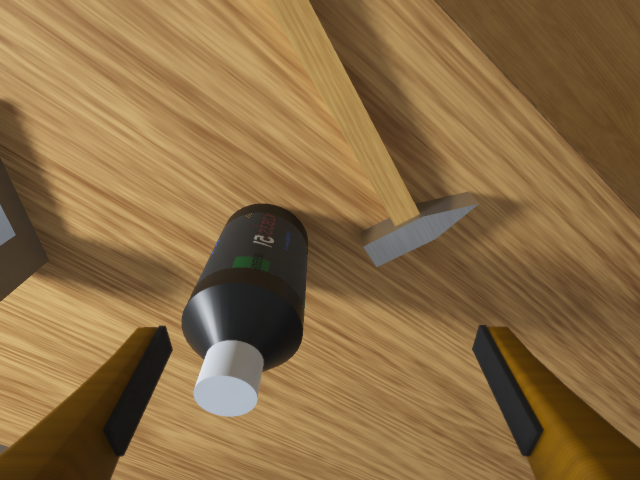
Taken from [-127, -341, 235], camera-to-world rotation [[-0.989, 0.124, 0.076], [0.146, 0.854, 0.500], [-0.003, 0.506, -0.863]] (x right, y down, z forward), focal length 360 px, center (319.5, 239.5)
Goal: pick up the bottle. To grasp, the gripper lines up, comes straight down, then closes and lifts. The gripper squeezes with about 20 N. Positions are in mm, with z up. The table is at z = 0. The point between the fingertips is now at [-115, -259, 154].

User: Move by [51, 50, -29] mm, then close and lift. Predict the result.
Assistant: It's held firmly, and lifts cleanly.

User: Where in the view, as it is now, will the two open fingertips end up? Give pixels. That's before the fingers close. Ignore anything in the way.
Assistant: [125, 380] and [330, 380]

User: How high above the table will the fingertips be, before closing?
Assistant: 124 mm

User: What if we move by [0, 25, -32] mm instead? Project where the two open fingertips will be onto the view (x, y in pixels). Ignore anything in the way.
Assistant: [218, 324] and [443, 324]

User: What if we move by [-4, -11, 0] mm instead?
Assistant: [168, 308] and [489, 307]
